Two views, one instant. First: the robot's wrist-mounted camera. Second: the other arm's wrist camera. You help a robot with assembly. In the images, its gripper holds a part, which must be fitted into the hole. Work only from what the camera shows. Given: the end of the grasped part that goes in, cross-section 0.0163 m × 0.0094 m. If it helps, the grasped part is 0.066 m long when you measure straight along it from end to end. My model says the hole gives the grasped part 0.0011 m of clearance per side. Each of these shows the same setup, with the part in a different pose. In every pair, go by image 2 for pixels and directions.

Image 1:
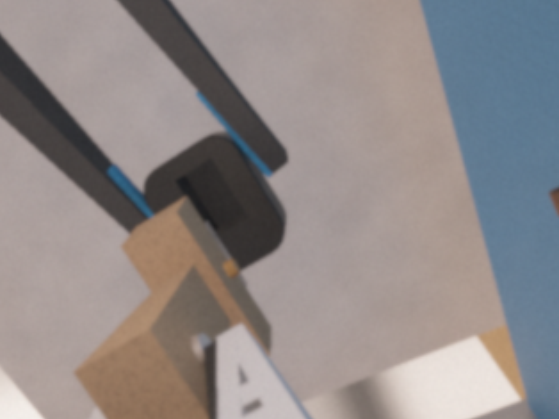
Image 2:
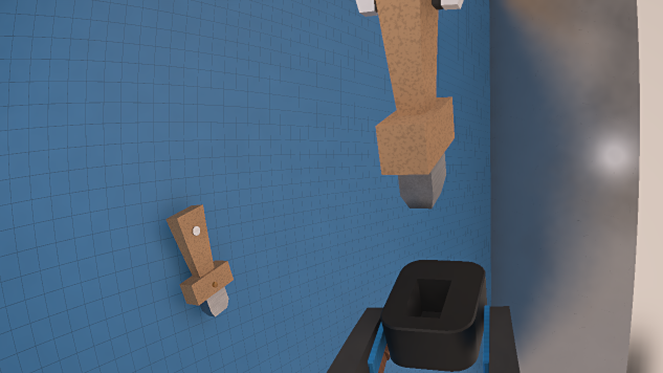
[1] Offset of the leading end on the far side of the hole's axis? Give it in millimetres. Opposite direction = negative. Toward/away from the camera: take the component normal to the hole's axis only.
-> 7.9

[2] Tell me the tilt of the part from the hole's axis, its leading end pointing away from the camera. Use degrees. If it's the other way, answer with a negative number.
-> -3

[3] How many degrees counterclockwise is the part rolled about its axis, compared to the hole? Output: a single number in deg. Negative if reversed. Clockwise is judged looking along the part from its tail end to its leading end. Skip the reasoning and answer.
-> 0

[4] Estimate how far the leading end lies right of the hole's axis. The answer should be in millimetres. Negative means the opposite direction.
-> 3.3

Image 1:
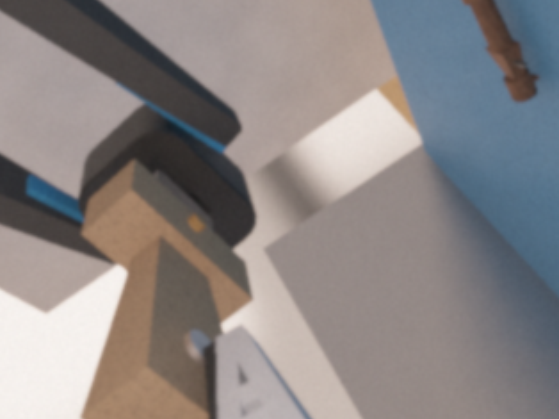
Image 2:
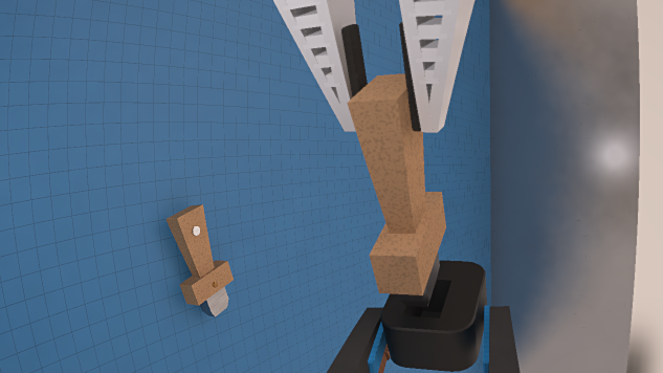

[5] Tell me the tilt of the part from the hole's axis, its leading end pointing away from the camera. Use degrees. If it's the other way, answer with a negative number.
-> 3

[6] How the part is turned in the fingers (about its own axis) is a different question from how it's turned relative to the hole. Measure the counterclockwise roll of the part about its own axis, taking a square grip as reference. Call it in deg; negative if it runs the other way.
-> 8

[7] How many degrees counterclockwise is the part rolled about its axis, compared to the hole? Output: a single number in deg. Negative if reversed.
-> 0

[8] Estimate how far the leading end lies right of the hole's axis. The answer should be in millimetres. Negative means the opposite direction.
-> -1.7
